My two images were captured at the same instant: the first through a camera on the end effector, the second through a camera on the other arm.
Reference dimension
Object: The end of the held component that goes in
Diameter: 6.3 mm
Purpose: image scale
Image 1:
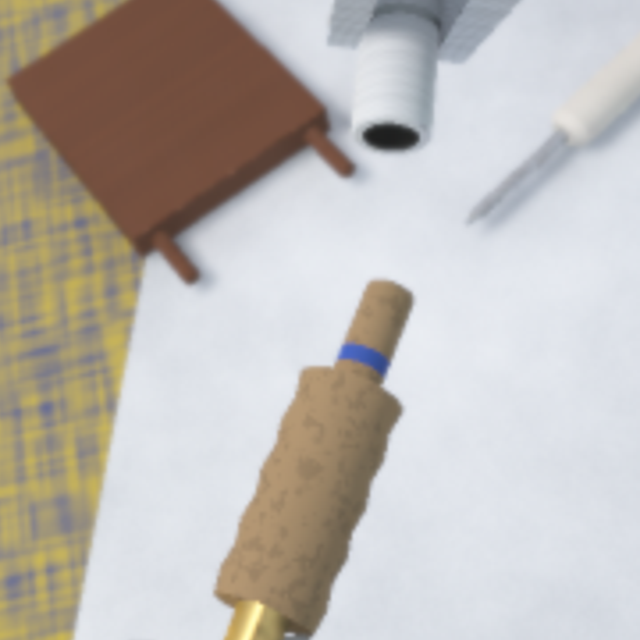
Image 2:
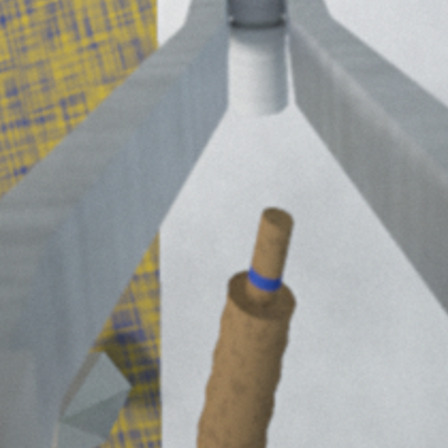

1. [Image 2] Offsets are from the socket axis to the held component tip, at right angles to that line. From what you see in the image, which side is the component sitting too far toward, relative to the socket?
The right

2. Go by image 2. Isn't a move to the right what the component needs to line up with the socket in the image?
No

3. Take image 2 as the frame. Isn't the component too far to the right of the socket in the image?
Yes

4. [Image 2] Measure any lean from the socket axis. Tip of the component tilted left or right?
Right

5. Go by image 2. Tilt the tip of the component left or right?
Left
